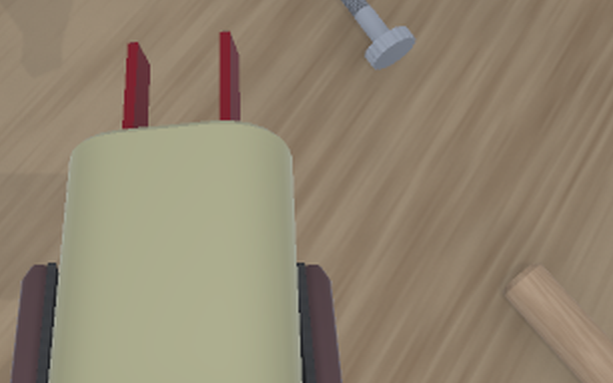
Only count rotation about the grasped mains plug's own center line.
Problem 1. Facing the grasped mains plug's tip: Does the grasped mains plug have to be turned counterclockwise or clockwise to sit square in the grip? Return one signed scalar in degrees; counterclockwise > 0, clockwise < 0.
+14
